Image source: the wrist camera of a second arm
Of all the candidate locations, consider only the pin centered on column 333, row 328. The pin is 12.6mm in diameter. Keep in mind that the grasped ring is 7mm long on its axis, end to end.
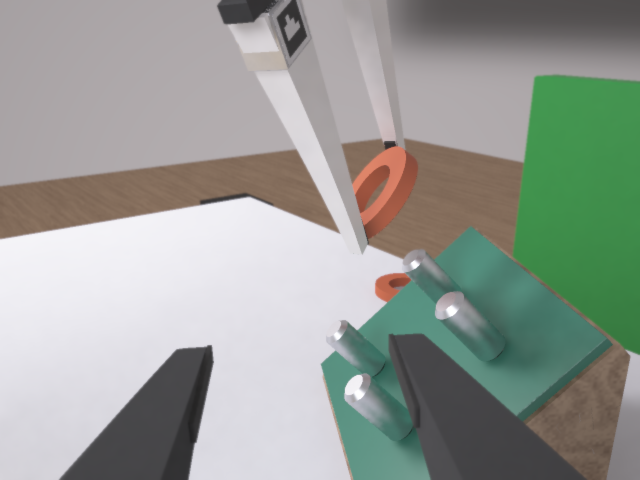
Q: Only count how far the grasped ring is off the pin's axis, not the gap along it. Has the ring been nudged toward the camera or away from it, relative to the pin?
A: Toward it

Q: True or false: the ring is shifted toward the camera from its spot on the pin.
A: True

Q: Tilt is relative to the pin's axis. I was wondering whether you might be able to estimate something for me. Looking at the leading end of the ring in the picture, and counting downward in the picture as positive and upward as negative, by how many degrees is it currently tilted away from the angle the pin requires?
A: -10°

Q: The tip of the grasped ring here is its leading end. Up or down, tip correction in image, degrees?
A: Down 10°

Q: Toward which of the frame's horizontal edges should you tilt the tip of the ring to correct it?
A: Toward the bottom edge

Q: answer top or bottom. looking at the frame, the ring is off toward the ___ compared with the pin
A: top
